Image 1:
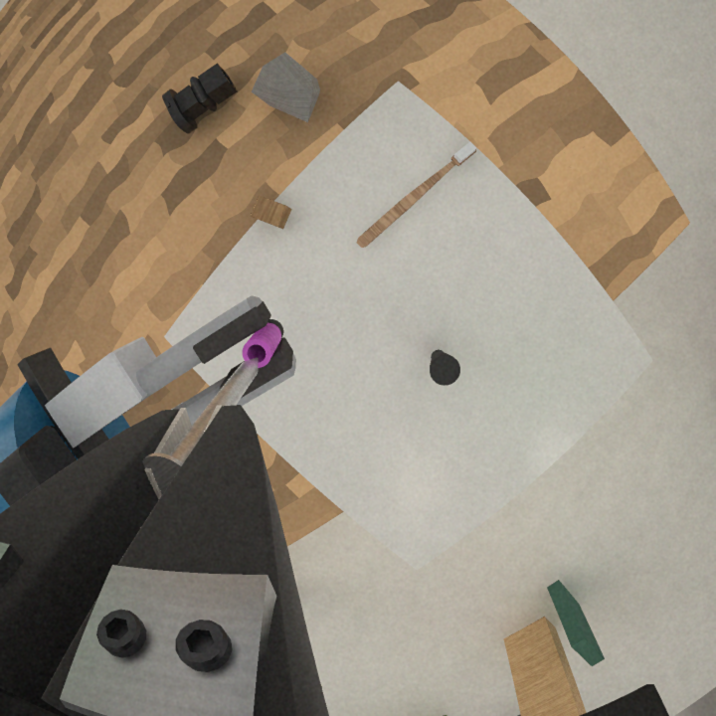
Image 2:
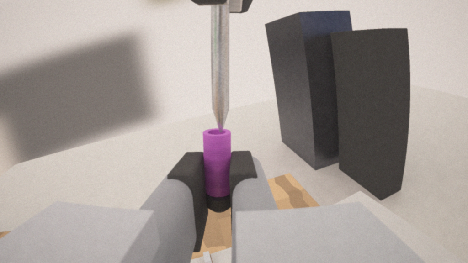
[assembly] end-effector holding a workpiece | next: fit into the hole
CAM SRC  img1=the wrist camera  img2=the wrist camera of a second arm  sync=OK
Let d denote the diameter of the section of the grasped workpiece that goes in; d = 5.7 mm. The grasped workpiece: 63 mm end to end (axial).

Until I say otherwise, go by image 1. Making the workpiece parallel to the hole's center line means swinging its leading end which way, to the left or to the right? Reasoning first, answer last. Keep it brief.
Leading end at (256, 358)
50 mm back along its center line: (193, 445)
If it were straight, that would be at (210, 434)
The difference has a component of 19.3 px to the left
At about 4.34 px/mm, that's 19.3 / 4.34 = 4.4 mm
Its back end leans asin(4.4 / 50) = 5° that way, so its leading end points to the right
Answer: Left
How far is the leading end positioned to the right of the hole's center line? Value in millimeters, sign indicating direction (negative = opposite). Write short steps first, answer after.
Leading end at (256, 358), hole at (256, 353)
Gap along the axis ≈ 0.2 mm
Pushed straight in, it lands at (257, 358)
Its miss has a component of 0.2 px to the right
Scale that way ≈ 2.99 px/mm
Offset = 0.2 / 2.99 = 0.1 mm
Answer: +0.1
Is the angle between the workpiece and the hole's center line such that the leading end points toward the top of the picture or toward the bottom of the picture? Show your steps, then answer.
Leading end at (256, 358)
50 mm back along its center line: (193, 445)
If it were straight, that would be at (210, 434)
The difference has a component of 12.1 px toward the bottom of the picture
At about 4.17 px/mm, that's 12.1 / 4.17 = 2.9 mm
Its back end leans asin(2.9 / 50) = 3° that way, so its leading end points toward the top of the picture
Answer: Up
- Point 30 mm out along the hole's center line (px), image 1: (232, 389)
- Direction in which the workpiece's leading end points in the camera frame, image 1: [0.05, -0.35, 0.94]
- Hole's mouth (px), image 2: (216, 132)
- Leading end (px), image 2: (221, 132)
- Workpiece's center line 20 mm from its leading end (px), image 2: (220, 72)
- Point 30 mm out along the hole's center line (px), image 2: (215, 42)
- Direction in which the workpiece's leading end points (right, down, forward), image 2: [-0.01, 0.93, 0.36]
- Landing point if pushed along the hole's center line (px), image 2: (221, 132)
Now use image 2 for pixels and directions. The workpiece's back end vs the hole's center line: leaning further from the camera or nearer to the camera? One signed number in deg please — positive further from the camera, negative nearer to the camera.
-6
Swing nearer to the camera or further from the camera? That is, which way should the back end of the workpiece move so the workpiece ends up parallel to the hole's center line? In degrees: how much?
6 degrees further
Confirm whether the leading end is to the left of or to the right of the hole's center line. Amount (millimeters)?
1.4 mm right
